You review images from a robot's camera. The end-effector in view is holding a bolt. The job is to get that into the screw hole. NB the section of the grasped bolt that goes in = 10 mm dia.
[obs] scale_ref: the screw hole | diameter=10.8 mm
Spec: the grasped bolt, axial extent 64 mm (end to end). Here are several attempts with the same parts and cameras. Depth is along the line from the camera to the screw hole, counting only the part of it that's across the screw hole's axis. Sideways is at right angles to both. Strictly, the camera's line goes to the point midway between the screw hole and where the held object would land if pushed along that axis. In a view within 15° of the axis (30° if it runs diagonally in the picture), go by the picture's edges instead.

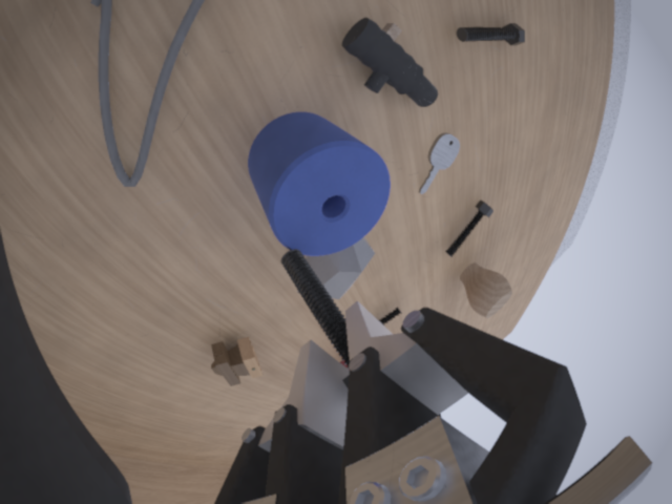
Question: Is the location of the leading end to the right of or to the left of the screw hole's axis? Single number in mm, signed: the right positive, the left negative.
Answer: -26.1
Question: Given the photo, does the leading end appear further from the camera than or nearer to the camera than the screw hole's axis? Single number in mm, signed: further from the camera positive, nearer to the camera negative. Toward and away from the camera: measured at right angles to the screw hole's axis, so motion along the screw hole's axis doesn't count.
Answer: 8.9
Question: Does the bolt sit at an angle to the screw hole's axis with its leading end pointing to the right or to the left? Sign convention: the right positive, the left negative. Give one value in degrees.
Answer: -3.7
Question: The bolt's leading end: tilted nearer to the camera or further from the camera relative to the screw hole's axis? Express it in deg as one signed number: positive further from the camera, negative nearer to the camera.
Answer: -11.9
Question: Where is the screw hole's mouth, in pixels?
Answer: (335, 208)
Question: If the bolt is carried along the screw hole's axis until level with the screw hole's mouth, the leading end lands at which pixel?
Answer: (290, 255)
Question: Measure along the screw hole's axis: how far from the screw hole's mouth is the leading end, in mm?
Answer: 1.1 mm

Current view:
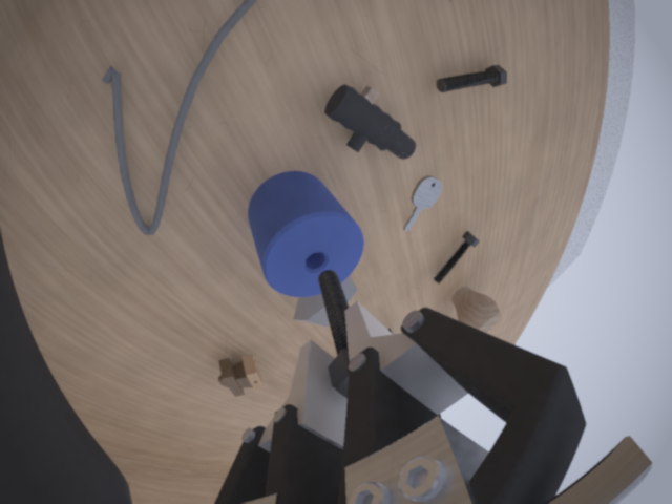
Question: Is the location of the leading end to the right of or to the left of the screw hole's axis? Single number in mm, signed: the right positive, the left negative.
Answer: 1.5
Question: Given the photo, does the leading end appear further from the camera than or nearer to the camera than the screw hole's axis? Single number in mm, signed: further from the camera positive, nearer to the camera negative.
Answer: 3.3
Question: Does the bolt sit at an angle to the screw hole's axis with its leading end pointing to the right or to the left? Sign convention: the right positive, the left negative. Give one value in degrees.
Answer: 6.6
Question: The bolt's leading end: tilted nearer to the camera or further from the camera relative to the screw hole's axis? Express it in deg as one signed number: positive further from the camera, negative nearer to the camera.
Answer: 16.5
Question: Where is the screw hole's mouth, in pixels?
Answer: (316, 262)
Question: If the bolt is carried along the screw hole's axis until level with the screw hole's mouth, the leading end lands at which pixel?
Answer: (321, 265)
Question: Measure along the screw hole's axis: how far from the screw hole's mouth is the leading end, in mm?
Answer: 9.7 mm

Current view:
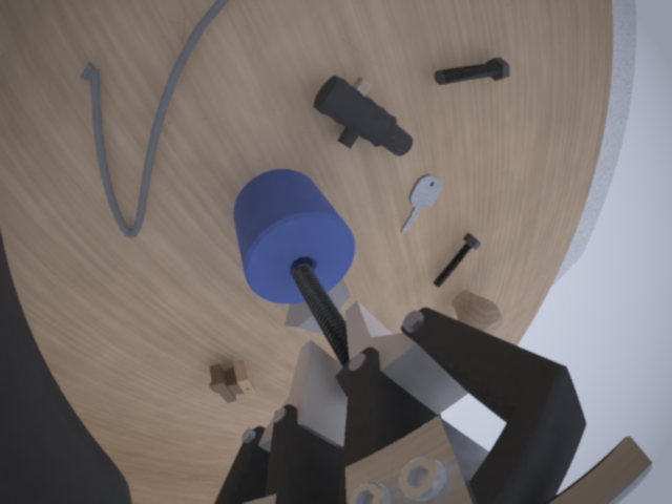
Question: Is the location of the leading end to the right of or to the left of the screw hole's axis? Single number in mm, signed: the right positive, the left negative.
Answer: -1.6
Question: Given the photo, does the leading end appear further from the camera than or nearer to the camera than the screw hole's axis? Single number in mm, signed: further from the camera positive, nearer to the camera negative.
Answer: 1.0
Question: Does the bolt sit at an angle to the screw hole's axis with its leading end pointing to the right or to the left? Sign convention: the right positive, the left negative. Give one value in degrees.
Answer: -4.0
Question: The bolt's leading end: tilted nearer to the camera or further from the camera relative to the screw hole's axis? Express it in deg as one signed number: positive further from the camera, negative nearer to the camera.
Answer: 2.1
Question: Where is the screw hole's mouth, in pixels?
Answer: (303, 267)
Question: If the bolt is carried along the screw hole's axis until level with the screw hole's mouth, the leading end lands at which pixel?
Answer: (300, 270)
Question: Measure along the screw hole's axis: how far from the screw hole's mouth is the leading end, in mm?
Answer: 1.2 mm

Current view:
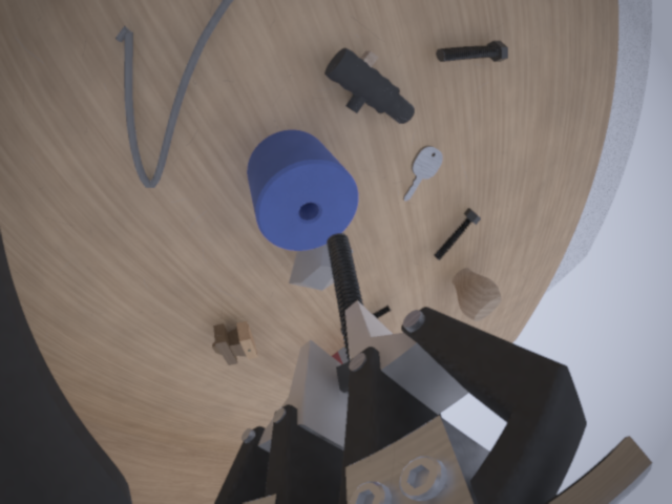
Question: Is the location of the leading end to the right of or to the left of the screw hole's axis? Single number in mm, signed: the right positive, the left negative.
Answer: 5.5
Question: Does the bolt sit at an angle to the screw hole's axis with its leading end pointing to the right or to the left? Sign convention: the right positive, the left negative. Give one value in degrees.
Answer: 13.9
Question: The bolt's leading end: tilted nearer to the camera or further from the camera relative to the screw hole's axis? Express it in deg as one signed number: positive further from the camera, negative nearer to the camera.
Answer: -5.2
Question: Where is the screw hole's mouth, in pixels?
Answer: (309, 212)
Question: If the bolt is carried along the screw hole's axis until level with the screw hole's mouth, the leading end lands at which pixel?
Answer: (319, 208)
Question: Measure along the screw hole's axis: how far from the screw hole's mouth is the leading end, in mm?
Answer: 26.2 mm

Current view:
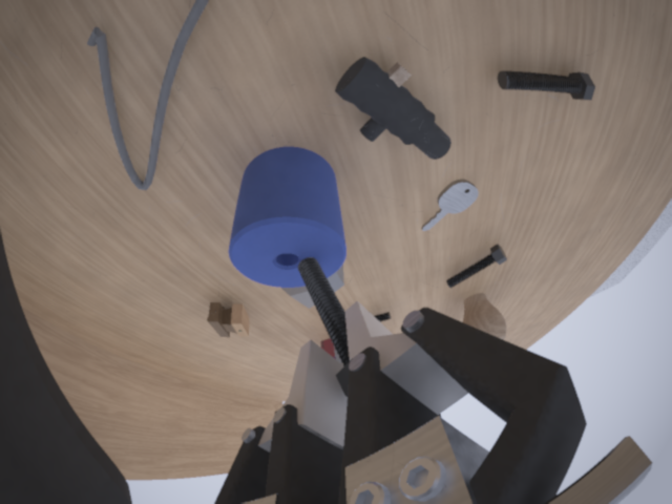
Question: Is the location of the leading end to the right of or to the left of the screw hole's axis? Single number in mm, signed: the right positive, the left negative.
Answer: 9.3
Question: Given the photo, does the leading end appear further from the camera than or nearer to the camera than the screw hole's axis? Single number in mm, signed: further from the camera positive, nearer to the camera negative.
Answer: 0.1
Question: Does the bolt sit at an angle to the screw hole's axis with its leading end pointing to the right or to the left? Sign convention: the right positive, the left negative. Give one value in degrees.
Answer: -15.8
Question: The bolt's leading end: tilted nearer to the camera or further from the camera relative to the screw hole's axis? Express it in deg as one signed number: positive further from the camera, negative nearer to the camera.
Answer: 15.1
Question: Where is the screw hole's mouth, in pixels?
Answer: (287, 261)
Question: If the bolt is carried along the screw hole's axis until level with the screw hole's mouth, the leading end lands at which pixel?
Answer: (307, 261)
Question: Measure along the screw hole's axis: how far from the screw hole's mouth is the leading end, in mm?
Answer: 1.8 mm
